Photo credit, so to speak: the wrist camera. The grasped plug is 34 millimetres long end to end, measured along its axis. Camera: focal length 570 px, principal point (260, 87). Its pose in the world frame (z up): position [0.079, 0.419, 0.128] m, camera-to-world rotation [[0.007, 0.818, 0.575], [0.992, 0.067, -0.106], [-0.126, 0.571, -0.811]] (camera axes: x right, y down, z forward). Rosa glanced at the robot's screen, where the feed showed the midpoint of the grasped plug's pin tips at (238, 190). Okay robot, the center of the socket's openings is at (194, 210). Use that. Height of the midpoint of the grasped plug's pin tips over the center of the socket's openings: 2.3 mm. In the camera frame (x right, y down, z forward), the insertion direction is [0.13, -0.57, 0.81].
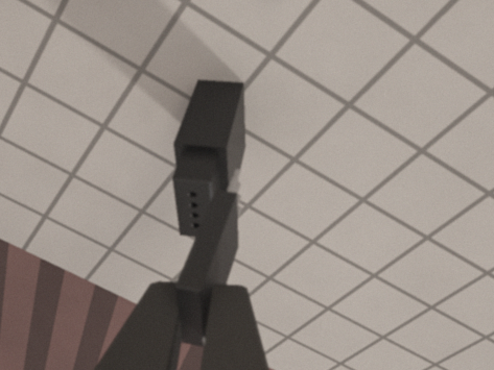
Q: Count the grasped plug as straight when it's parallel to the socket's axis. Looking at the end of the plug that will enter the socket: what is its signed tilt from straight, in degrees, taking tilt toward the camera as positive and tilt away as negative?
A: -3°

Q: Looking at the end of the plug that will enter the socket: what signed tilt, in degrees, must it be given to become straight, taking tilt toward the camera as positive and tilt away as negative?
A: 3°

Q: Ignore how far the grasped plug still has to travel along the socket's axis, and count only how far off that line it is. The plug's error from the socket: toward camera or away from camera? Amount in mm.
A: Toward camera, 13 mm.

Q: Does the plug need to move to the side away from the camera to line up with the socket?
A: Yes

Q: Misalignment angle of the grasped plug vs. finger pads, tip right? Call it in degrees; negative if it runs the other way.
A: +8

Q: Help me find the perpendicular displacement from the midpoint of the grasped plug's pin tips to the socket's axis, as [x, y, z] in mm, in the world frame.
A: [10.5, -11.2, 0.0]

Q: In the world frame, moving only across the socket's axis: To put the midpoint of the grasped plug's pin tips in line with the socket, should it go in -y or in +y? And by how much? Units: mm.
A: -y, 11 mm

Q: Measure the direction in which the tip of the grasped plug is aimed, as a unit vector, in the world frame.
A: [0.08, 0.08, -0.99]

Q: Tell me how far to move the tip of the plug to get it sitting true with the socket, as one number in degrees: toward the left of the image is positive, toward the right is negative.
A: 6°

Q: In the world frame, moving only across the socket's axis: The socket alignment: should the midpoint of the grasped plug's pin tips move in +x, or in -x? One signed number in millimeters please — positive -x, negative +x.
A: -11
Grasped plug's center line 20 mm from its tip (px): (213, 257)
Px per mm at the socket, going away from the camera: 2.8
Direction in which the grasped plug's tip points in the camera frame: [0.21, -0.50, 0.84]
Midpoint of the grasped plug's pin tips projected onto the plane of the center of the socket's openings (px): (239, 182)
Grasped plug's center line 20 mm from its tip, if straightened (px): (221, 264)
